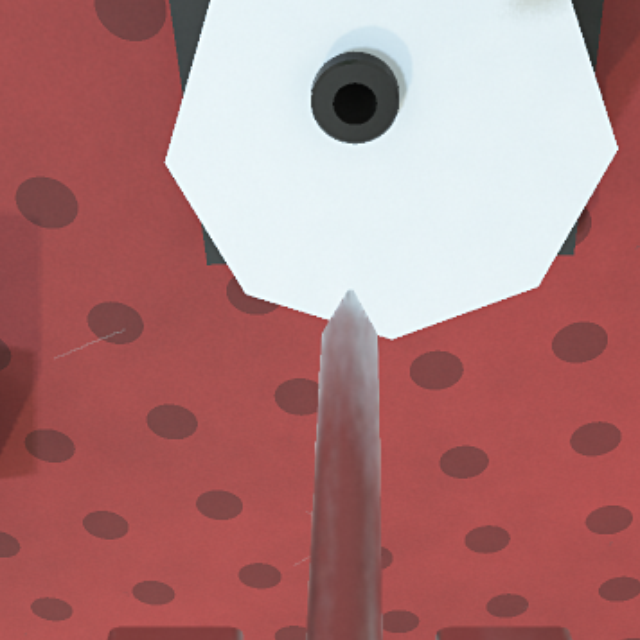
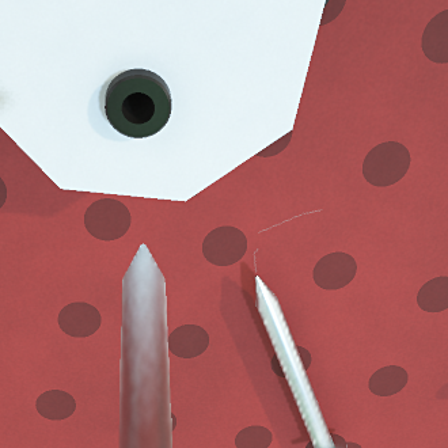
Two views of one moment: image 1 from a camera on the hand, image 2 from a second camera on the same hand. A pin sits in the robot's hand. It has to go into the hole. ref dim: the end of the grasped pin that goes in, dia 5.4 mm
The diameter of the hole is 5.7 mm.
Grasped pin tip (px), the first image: [350, 292]
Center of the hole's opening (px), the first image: [355, 104]
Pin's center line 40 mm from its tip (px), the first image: [344, 599]
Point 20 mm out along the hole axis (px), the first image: [353, 178]
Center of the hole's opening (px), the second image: [138, 108]
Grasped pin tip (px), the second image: [143, 246]
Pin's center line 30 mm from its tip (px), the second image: [145, 409]
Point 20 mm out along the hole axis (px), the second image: [138, 166]
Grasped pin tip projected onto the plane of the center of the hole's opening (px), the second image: [141, 104]
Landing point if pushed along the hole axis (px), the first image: [353, 110]
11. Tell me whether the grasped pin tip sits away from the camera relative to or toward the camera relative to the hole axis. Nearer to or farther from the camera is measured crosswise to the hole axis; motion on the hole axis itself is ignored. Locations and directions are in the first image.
Away
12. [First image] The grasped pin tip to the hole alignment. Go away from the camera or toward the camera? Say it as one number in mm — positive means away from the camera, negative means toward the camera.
-0.9
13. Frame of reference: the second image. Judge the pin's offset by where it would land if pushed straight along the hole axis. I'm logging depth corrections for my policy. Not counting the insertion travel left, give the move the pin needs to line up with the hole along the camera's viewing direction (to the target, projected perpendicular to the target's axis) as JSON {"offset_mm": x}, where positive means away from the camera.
{"offset_mm": 0.7}
